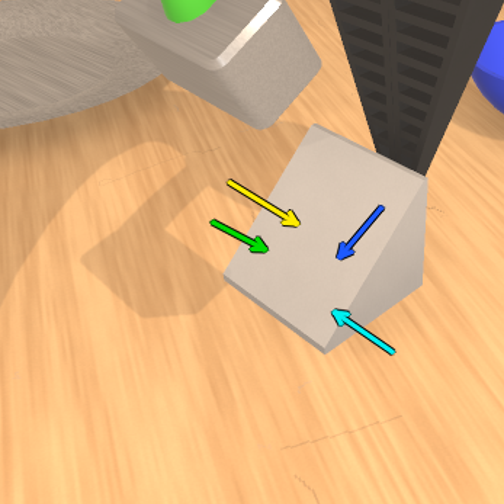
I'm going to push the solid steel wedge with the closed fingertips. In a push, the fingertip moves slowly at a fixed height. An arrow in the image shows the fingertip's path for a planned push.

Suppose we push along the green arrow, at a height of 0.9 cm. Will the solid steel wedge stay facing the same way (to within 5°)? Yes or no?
No

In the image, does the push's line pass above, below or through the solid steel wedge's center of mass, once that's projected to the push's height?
Below it

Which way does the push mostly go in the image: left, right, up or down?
right
